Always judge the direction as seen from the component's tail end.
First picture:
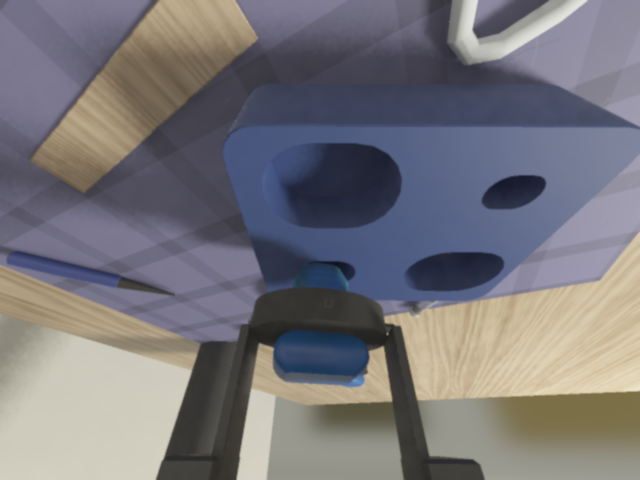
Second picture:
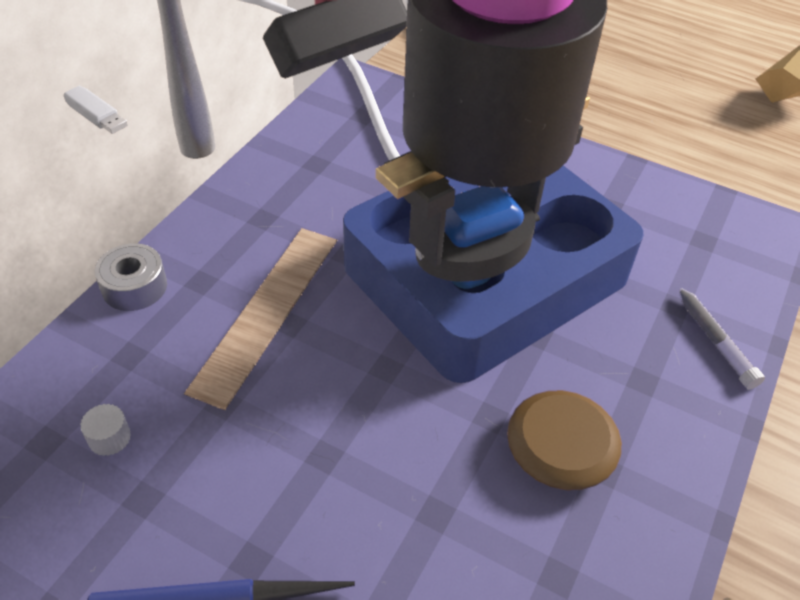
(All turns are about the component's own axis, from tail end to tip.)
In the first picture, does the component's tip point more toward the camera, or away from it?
Away
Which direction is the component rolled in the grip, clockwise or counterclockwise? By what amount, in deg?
10 degrees clockwise
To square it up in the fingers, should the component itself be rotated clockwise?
No
